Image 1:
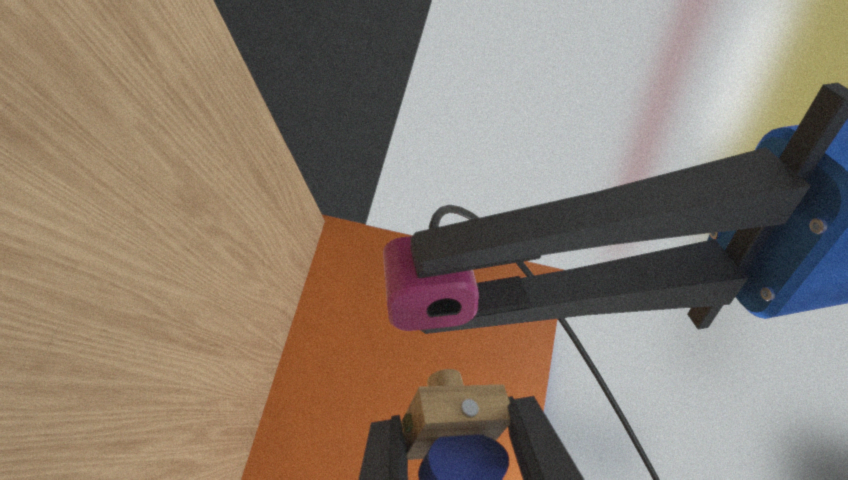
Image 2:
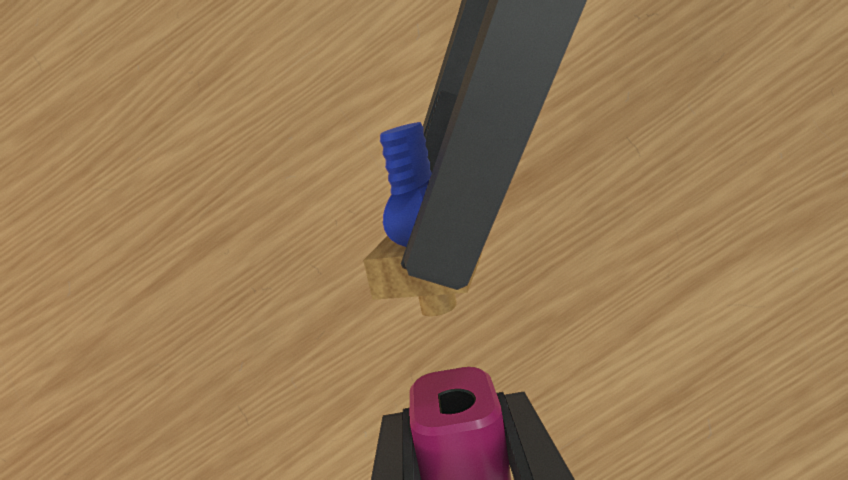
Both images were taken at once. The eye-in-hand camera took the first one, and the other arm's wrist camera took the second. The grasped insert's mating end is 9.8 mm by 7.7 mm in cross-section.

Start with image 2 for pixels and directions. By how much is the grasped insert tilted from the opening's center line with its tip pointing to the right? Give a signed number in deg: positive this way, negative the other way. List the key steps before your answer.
Tip at (437, 307)
30 mm back along its center line: (413, 187)
If it were straight, that would be at (416, 186)
The difference has a component of 3.1 px to the left
At about 4.37 px/mm, that's 3.1 / 4.37 = 0.7 mm
Its rear end leans asin(0.7 / 30) = 1° that way, so its tip points to the right
=> +1
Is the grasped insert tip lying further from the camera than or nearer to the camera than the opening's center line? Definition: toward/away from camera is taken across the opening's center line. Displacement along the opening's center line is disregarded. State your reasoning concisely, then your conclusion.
Image 2: tip at (437, 307), opening at (453, 400)
Image 1: tip at (443, 377), opening at (444, 309)
Let g be the gap along the axis, d the offset away from image 2's camera, and s the offset to the right in image 2
s ≈ 0.0 mm
In image 2 it looks 22.0 mm out along the axis: 0.86 g + 0.52 d = 22.0
In image 1 it looks -3.5 mm across the axis (right is positive): -0.99 d + 0.11 s = -3.5
Solving: g = 23.4 mm, d = 3.5 mm
=> Further
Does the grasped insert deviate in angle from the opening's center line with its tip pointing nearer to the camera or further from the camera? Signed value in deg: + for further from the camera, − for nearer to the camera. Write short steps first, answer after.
If it were straight, the grasped insert would be seen about 69° from end-on
It's seen about 66° from end-on
Its rear end leans 69 - 66 = 3° nearer to the camera, so its tip points further from the camera
=> +3
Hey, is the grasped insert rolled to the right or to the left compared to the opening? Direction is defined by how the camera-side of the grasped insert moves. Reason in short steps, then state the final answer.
Across its tip, its midline runs from (422, 308) to (451, 306)
Matched to the opening, that would run from (422, 310) to (451, 304)
So it's rolled about 17° to the left
=> Left
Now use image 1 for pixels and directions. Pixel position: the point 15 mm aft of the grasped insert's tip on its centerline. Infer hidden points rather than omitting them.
(455, 429)
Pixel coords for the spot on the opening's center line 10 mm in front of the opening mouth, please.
(448, 336)
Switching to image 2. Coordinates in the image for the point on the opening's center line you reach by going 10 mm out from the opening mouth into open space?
(446, 364)
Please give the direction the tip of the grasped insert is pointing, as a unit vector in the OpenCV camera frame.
[0.19, 0.94, 0.28]
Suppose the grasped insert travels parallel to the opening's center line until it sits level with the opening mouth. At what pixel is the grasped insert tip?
(451, 393)
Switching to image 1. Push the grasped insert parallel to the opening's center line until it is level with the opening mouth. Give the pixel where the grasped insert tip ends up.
(433, 310)
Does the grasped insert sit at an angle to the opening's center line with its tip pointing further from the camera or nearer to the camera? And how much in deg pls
2° nearer
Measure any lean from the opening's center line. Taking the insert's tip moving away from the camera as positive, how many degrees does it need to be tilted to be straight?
2°
